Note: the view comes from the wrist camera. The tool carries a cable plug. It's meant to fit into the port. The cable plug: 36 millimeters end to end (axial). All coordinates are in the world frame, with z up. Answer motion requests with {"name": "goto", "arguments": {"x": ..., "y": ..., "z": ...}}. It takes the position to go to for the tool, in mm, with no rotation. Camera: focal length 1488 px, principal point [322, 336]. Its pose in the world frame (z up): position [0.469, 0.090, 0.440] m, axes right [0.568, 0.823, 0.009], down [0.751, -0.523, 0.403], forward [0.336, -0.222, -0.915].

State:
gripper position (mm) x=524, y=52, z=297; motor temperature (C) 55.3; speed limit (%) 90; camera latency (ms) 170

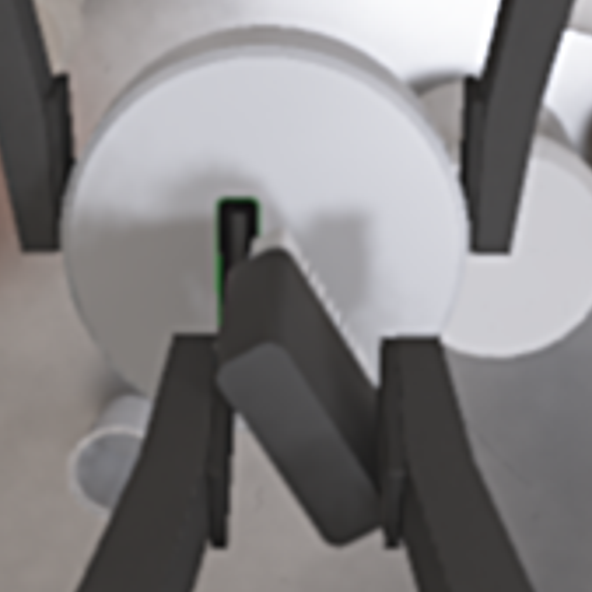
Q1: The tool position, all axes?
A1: x=524, y=52, z=297
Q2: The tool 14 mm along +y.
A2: {"name": "goto", "arguments": {"x": 524, "y": 66, "z": 297}}
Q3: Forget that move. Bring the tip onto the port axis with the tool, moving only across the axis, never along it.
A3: {"name": "goto", "arguments": {"x": 518, "y": 45, "z": 297}}
